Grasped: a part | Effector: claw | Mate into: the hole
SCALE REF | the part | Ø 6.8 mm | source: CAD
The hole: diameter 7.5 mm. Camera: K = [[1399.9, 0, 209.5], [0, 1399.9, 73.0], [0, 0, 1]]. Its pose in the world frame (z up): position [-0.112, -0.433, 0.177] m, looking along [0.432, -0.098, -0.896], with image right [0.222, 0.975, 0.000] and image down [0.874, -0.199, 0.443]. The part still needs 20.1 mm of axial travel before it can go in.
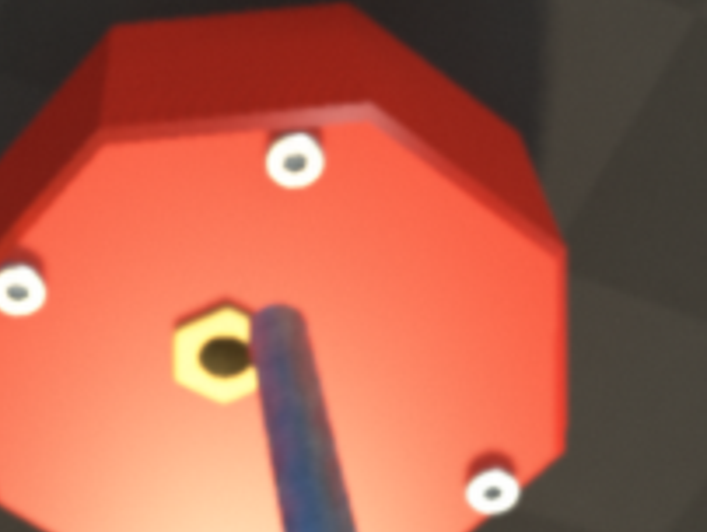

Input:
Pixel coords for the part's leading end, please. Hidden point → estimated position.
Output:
(277, 328)

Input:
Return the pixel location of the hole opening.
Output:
(225, 357)

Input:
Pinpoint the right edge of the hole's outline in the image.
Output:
(254, 356)

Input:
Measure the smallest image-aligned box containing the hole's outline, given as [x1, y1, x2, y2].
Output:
[196, 333, 254, 380]

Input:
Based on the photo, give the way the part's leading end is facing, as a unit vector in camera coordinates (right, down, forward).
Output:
[-0.09, -0.46, 0.88]

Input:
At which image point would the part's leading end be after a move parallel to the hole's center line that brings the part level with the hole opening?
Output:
(269, 227)

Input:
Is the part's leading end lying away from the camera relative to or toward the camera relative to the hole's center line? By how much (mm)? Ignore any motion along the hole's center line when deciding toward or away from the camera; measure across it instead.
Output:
toward, 19.3 mm

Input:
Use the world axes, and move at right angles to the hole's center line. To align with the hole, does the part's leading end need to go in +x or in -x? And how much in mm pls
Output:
+x, 17.9 mm

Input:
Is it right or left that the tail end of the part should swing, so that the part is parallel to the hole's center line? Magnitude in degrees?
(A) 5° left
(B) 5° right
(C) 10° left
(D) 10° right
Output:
A

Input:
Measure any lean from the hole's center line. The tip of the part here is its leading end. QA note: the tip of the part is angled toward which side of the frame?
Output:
Left

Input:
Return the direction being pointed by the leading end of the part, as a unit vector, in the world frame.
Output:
[-0.04, -0.08, -1.00]

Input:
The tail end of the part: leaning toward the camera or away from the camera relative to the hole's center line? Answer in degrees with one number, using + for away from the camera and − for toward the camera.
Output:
1

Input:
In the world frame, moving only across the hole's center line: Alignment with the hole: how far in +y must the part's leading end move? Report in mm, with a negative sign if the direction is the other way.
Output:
-9.6

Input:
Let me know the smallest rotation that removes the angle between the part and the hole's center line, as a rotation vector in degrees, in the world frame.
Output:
[5, -2, 0]
